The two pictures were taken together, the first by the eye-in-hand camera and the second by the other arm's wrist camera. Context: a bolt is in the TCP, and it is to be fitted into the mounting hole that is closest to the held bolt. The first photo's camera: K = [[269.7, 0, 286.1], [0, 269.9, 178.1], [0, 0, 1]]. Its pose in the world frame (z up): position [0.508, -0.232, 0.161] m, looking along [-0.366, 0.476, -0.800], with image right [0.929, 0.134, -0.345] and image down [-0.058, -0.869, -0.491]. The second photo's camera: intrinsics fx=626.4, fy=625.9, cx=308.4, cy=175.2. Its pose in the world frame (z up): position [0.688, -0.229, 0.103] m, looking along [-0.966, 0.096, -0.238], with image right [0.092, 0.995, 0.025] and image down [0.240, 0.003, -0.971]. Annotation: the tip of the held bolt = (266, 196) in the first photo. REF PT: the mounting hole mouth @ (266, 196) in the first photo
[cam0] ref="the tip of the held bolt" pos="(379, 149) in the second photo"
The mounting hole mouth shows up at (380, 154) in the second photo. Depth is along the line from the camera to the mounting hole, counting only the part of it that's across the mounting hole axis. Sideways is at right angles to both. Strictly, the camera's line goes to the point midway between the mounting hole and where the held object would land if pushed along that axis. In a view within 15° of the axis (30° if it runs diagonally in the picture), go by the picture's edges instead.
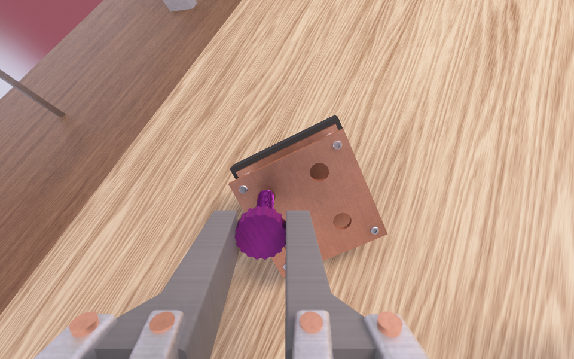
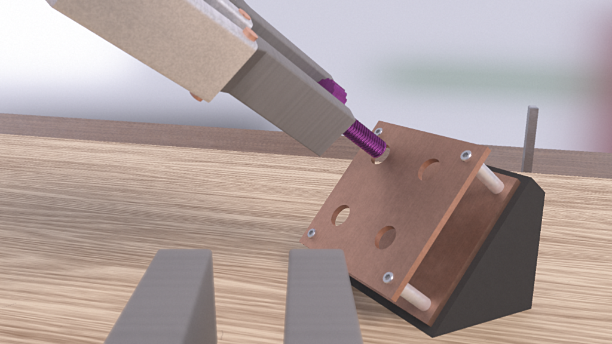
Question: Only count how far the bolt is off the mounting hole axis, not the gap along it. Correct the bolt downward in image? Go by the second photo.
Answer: Yes

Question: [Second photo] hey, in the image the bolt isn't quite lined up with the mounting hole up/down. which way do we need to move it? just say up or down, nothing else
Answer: down

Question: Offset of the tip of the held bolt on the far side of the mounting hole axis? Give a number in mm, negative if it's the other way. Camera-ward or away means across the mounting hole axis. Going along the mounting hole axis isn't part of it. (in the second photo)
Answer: -0.5

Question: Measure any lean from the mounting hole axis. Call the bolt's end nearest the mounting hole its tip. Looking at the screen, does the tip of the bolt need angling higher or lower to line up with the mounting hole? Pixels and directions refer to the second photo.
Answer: Lower

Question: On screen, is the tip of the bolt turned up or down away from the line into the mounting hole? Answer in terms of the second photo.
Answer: up
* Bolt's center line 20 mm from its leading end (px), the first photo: (263, 216)
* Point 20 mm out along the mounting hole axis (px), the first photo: (262, 213)
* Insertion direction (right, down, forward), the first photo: [0.00, -0.30, 0.95]
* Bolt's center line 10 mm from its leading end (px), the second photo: (362, 136)
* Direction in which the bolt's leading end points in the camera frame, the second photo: [0.70, 0.48, 0.53]
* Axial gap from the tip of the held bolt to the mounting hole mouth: 2.2 mm
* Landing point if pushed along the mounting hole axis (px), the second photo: (382, 152)
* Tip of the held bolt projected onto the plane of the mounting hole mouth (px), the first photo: (266, 194)
